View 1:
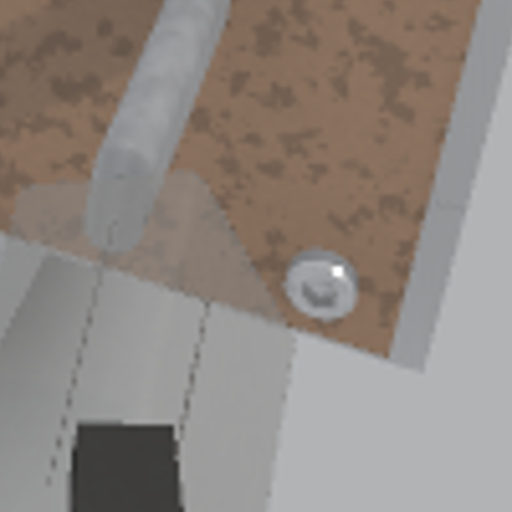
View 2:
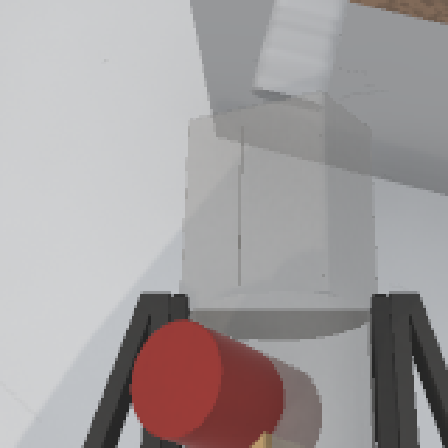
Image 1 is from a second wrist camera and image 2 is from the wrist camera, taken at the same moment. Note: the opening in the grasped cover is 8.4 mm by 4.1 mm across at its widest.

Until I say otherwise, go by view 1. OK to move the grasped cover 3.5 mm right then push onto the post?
No. That move goes the wrong way. Tilt the grasped cover's tail end 7° left and 13° toward the camera, pivoting on its leading end. Twist it 28° clockwise, as seen from its tail end. Move the grasped cover 3.5 mm left. Then guide it straight on.
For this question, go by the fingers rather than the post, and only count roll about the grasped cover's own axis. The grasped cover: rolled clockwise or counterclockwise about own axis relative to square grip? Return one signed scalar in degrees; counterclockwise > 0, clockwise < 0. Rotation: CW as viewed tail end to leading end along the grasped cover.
28
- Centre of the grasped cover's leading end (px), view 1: (160, 262)
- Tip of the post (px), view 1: (117, 200)
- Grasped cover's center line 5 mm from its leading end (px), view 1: (143, 341)
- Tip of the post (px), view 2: (287, 99)
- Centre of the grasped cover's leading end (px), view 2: (280, 123)
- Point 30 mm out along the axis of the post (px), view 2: (208, 417)
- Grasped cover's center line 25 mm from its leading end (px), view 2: (280, 401)
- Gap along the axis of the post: 3.5 mm
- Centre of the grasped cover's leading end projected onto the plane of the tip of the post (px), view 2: (288, 89)
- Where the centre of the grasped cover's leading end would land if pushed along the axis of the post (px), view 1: (176, 222)
